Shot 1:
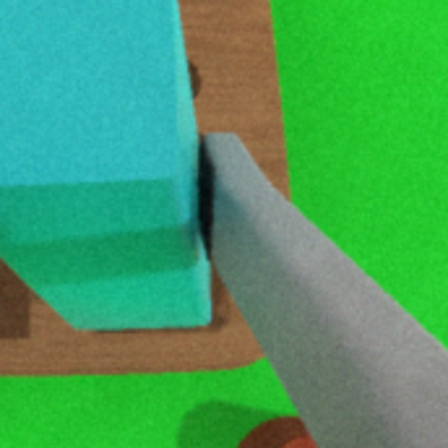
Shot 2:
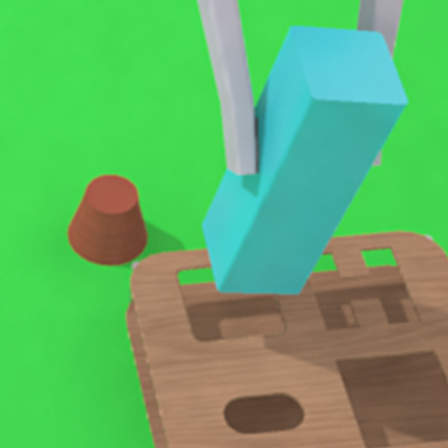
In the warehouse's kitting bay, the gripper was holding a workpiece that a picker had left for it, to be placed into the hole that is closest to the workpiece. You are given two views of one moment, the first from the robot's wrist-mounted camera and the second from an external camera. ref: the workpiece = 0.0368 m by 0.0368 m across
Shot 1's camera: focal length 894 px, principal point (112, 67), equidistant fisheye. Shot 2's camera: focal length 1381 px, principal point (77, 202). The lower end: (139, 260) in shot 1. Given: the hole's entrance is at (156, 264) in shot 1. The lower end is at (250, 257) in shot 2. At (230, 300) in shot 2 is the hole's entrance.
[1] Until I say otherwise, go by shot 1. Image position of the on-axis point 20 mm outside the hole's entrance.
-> (161, 250)
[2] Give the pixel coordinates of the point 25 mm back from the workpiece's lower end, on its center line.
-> (127, 234)
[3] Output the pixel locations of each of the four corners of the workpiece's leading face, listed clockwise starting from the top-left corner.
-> (71, 197), (206, 191), (211, 325), (69, 329)
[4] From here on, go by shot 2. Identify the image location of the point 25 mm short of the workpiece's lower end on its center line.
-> (269, 220)
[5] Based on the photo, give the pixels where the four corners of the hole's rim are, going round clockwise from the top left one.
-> (176, 268), (263, 260), (286, 332), (195, 341)
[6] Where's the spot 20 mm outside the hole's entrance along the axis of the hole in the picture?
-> (237, 270)
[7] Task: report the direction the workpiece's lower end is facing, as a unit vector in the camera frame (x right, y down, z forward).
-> [-0.21, 0.63, 0.74]
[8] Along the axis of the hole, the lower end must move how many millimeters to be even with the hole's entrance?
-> 23.7 mm
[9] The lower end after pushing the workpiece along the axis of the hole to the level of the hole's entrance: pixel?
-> (243, 292)
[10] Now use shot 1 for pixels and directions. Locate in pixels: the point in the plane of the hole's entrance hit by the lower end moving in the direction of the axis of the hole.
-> (135, 276)
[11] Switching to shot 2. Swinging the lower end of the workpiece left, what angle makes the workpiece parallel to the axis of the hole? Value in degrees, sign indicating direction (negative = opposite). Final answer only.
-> -9.5
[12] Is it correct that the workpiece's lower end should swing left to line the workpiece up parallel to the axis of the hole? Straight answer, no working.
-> no
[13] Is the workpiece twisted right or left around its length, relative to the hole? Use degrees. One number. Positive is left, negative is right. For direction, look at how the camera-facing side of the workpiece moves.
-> 1.4
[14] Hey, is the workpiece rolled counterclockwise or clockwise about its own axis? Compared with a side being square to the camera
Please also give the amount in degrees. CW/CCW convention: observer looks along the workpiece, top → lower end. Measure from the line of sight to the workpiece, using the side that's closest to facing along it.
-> 32.6 deg counterclockwise
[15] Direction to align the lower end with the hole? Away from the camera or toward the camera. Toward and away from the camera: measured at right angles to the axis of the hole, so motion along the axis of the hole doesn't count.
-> toward
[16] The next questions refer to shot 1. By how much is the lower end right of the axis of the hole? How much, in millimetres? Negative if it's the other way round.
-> -6.2
